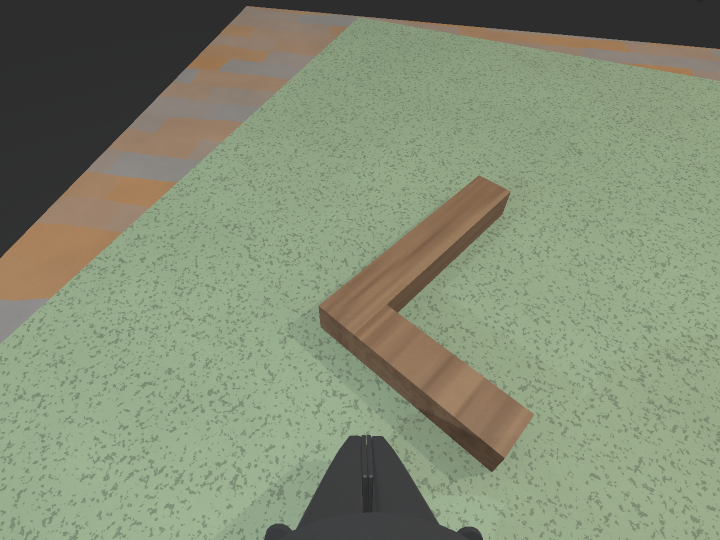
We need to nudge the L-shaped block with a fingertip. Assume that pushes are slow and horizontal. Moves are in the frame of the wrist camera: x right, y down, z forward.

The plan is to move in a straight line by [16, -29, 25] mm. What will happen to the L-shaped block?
It slides along with almost no turn.
